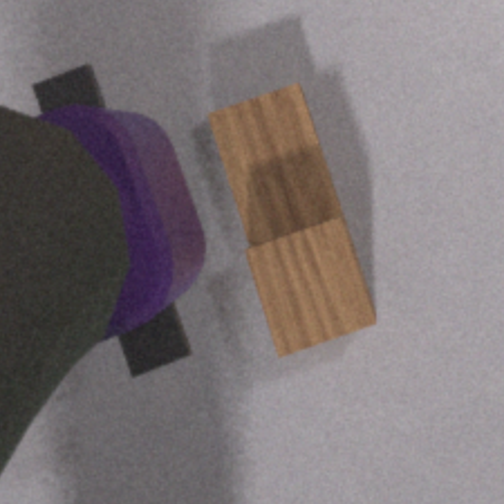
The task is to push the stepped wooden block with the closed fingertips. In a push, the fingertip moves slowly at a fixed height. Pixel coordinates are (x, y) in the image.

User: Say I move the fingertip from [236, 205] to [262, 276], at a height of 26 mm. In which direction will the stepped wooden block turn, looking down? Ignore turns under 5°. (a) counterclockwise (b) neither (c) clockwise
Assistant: a
